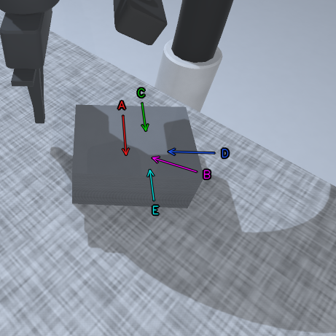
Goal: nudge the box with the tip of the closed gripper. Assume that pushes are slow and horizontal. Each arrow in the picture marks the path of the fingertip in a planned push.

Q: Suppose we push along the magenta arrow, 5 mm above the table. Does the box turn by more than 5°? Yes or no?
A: Yes
